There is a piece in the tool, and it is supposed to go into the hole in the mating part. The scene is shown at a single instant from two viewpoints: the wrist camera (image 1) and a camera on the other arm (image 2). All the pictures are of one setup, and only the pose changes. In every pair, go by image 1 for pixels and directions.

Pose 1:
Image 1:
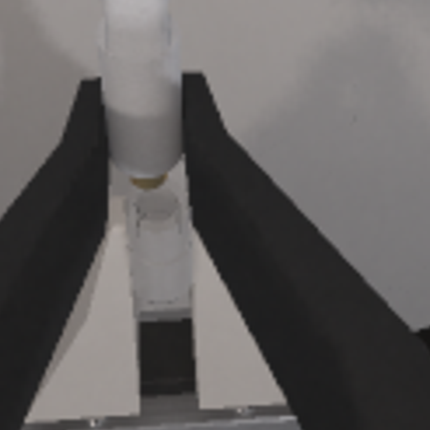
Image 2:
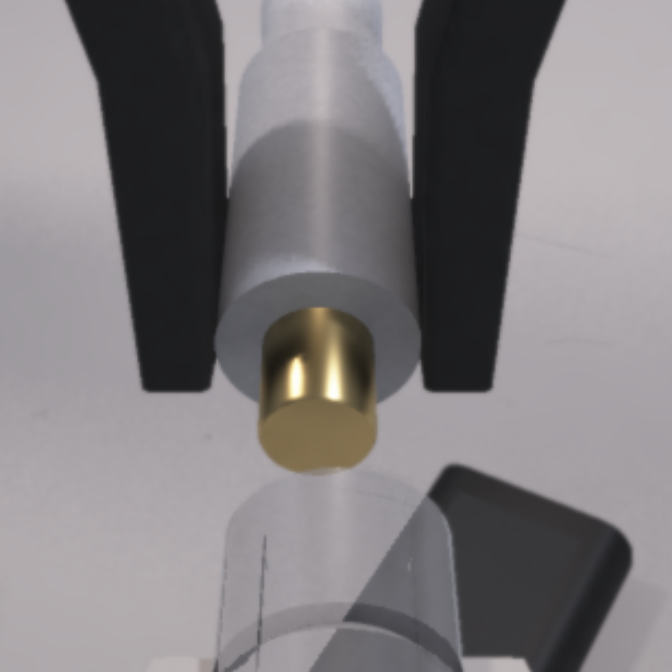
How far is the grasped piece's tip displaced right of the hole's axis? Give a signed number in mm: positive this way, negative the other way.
-1.3
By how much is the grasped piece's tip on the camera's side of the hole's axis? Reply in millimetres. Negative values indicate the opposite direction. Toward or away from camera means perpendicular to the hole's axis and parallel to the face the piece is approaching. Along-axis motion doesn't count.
0.0
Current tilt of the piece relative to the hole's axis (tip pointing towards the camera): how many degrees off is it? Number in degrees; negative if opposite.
-4
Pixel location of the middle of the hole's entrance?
x=157, y=203

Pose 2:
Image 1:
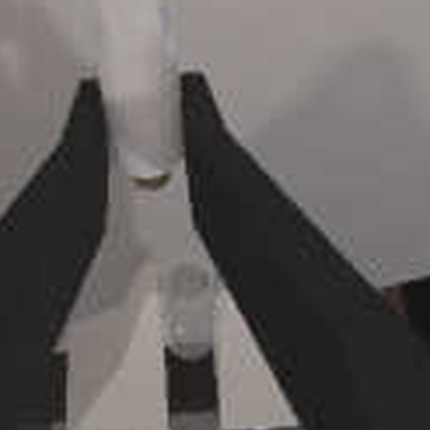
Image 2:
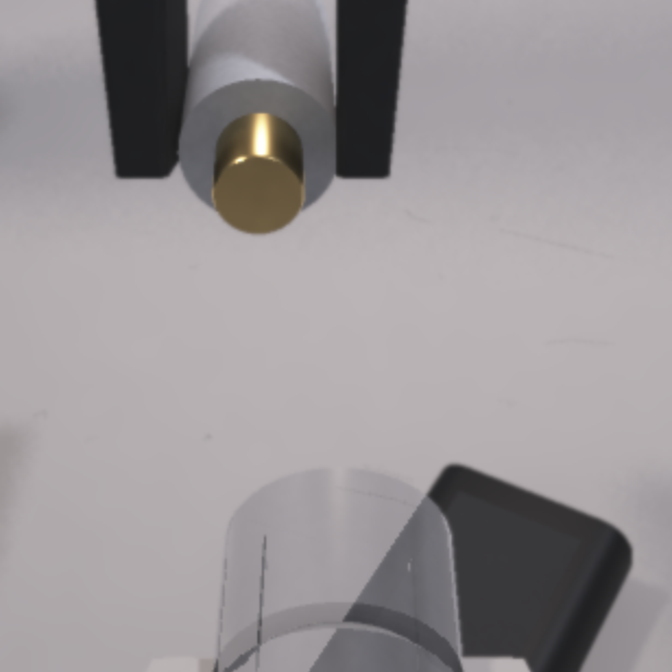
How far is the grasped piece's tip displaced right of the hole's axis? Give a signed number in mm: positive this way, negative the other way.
-6.6
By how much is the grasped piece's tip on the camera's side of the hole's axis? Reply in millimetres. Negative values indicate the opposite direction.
-1.4
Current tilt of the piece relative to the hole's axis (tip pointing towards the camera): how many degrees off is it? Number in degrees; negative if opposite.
6
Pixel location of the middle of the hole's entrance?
x=189, y=280

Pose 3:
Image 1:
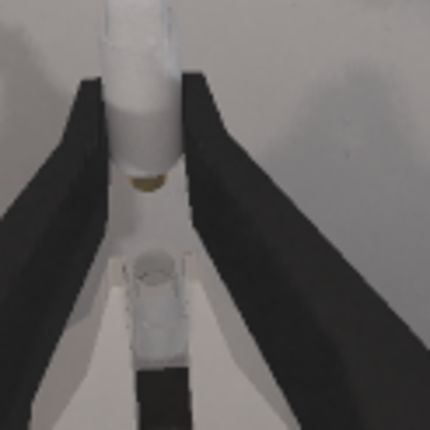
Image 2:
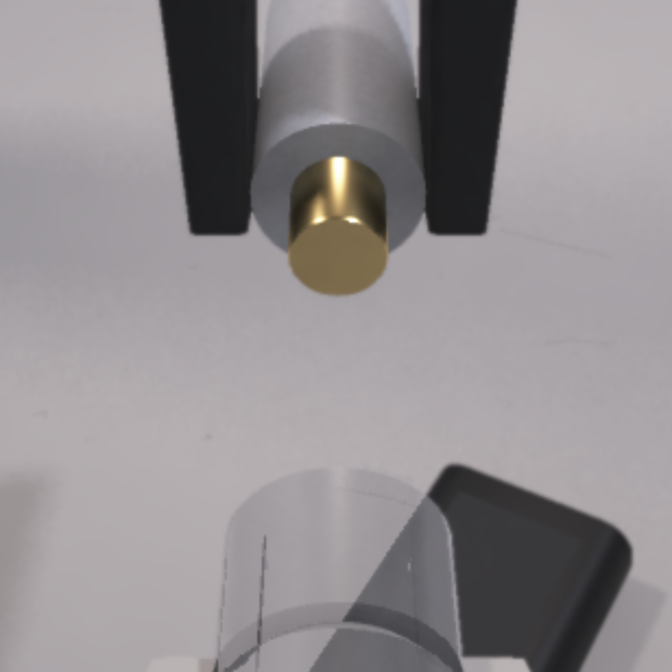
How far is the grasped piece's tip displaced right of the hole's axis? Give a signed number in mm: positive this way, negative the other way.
0.0
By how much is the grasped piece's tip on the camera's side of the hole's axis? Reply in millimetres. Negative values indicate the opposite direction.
0.0
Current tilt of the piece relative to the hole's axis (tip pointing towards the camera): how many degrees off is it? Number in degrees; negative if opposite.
0
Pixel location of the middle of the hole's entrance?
x=154, y=267

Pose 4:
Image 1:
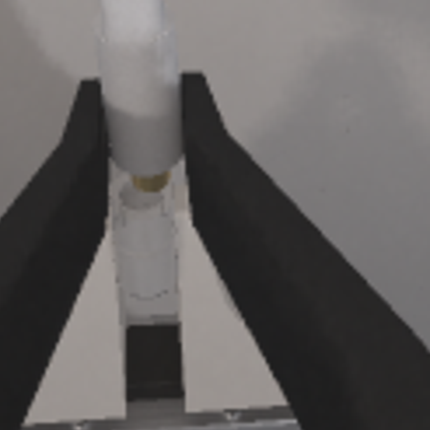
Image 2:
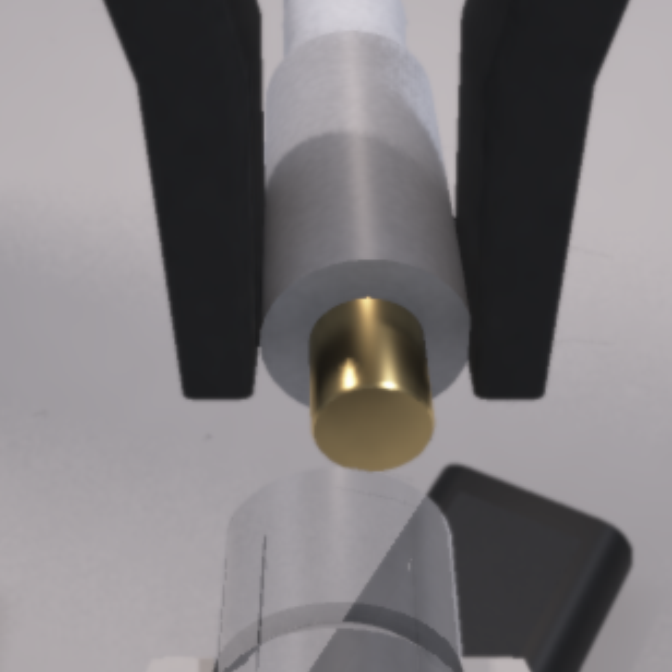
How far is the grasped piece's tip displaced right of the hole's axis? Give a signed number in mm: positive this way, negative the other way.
2.1
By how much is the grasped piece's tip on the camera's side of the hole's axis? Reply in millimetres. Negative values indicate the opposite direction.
2.7
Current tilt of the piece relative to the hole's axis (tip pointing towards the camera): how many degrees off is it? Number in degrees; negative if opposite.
-1
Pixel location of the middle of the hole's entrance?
x=141, y=193

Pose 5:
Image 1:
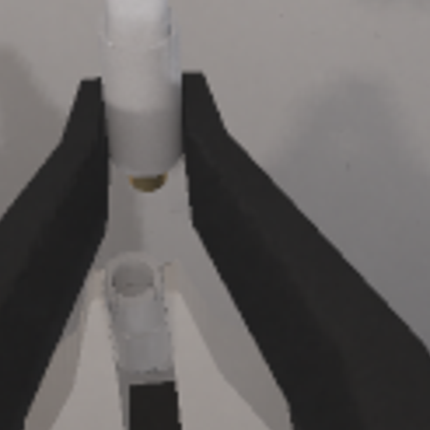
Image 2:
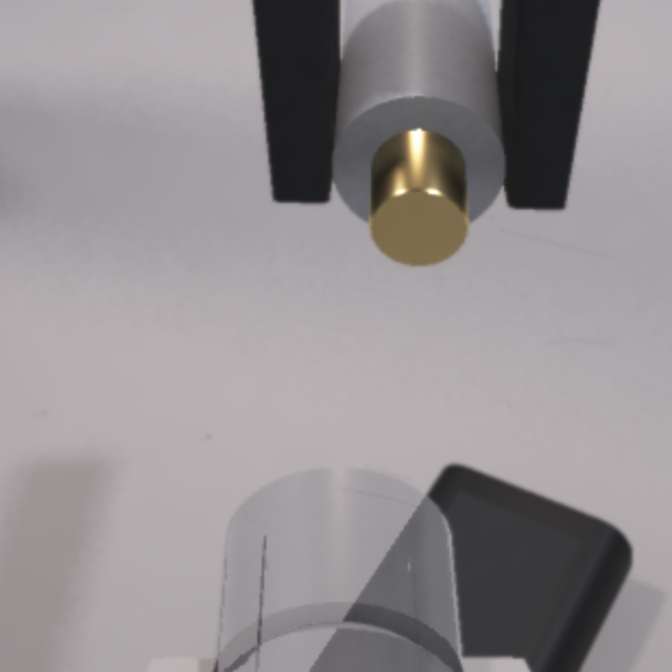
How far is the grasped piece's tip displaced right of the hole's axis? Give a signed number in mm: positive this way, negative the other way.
6.1
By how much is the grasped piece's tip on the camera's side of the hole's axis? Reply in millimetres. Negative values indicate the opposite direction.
1.4
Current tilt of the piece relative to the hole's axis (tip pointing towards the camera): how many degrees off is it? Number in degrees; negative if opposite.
-2
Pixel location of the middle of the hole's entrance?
x=132, y=278
